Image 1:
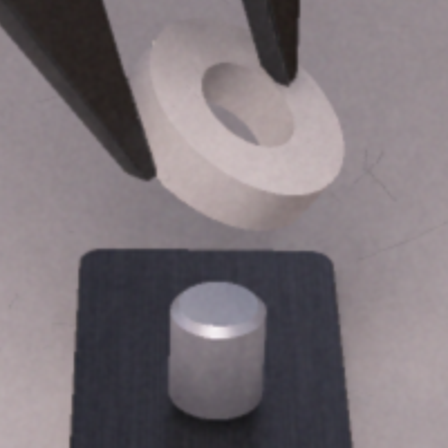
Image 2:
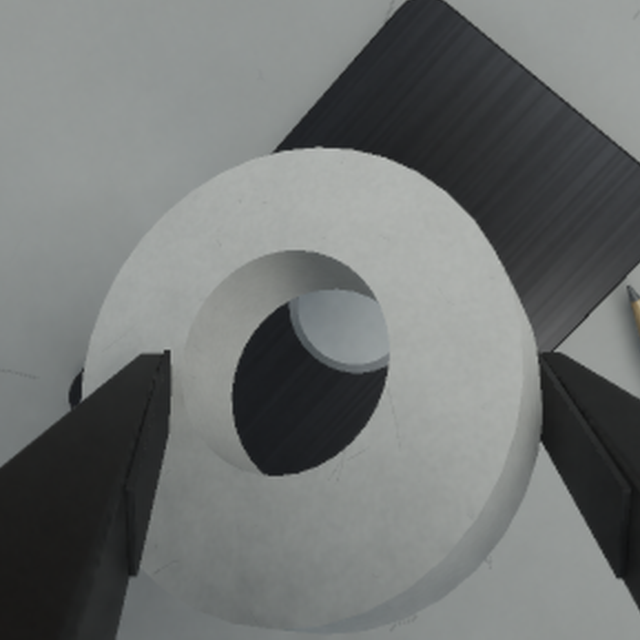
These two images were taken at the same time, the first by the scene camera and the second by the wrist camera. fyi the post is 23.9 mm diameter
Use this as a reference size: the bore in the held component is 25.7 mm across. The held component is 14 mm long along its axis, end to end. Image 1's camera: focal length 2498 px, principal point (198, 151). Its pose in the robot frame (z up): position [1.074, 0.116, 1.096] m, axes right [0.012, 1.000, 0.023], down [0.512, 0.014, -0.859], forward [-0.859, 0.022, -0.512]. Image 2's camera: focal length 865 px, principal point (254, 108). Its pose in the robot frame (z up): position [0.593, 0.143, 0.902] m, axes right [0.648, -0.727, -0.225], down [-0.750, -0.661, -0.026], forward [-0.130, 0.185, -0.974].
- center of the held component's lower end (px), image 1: (217, 141)
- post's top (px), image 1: (218, 304)
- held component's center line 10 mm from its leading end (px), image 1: (239, 115)
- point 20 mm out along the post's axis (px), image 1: (220, 236)
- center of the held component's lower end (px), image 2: (323, 386)
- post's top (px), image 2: (351, 309)
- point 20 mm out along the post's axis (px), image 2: (337, 334)
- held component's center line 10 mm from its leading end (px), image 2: (294, 365)
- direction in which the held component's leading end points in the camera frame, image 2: [0.41, 0.50, 0.77]
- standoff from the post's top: 48 mm
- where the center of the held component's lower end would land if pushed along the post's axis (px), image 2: (362, 310)
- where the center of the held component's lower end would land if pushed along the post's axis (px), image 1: (212, 306)
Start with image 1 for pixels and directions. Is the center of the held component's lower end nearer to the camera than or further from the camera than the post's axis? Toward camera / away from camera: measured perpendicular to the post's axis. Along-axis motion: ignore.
nearer
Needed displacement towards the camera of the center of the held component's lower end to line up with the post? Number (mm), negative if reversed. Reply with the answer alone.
-1
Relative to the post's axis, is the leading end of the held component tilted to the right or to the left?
left
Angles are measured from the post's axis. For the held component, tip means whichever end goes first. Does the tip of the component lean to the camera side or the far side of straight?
It leans to the far side, by 13°.
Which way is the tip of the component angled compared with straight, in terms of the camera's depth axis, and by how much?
Away from the camera, 13°
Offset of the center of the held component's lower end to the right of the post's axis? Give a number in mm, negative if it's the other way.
-1
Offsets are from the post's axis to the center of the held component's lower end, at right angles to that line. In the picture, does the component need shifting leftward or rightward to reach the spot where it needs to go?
It needs shifting rightward.
